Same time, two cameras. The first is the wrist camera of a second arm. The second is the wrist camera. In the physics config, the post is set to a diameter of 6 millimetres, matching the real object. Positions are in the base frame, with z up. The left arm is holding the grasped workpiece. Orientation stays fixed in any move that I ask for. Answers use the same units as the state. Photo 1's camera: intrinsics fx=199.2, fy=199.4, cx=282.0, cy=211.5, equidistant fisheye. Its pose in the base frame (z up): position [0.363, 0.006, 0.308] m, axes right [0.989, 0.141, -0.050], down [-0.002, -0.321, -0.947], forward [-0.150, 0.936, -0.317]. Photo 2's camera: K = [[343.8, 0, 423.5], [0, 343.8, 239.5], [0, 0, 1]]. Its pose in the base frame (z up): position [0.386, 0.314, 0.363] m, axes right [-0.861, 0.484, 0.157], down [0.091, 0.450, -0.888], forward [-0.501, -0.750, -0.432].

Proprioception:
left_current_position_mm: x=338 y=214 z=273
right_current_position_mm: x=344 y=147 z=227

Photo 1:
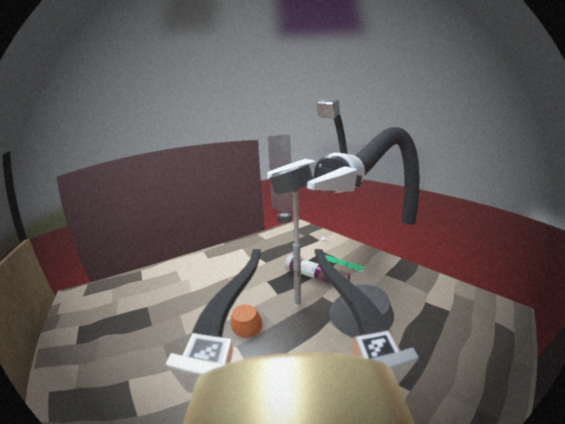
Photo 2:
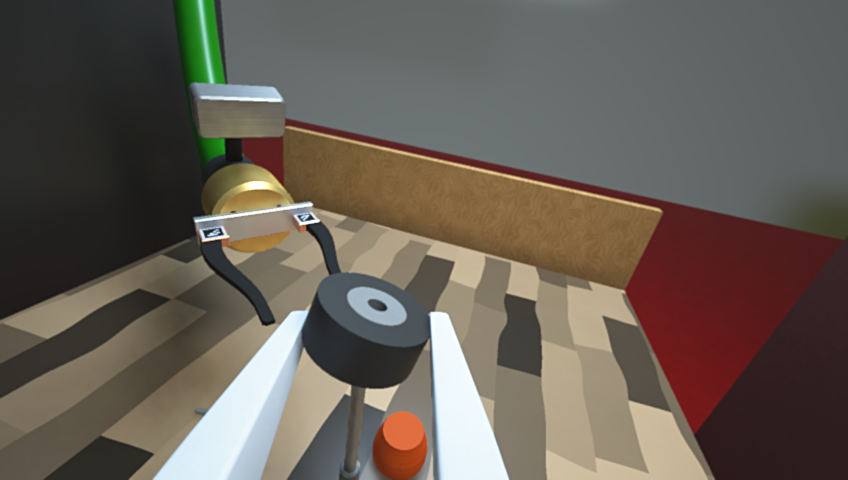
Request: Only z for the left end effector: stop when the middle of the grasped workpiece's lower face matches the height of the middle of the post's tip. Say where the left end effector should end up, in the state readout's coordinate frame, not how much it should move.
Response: x=338 y=214 z=266
